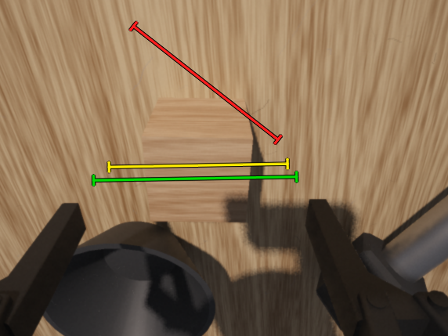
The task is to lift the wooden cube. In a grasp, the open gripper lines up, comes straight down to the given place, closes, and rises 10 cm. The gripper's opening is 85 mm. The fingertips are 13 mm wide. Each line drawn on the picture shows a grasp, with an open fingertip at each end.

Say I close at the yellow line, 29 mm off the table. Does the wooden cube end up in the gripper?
Yes
